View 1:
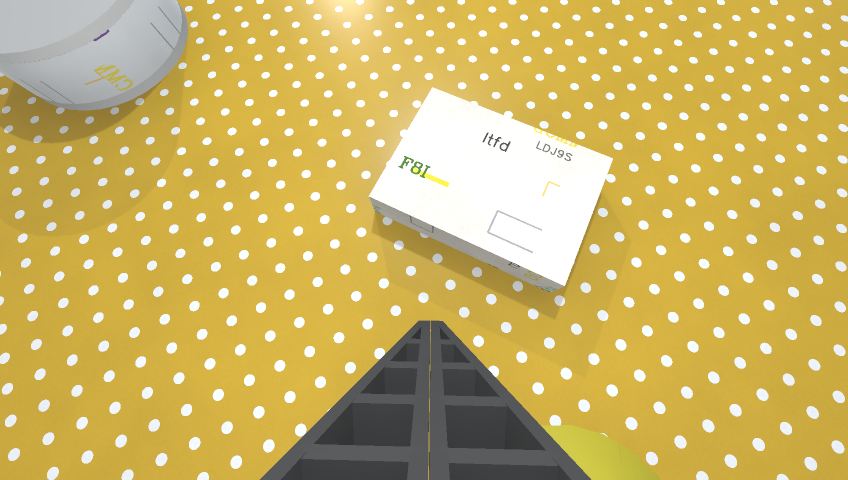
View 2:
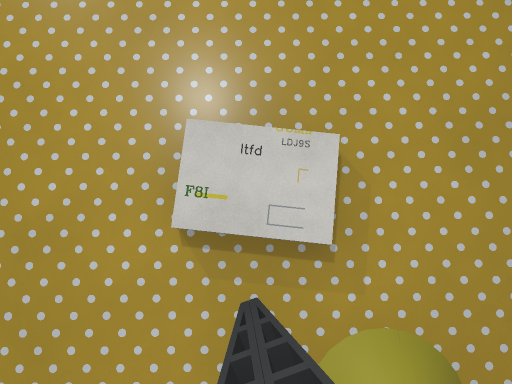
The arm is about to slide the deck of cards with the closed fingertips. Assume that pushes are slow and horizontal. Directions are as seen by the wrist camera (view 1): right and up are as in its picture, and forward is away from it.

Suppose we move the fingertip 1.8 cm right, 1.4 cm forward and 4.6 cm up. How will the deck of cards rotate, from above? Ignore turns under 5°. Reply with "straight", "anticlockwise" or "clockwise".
straight

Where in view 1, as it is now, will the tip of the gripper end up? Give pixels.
(474, 211)

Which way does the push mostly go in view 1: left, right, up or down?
up
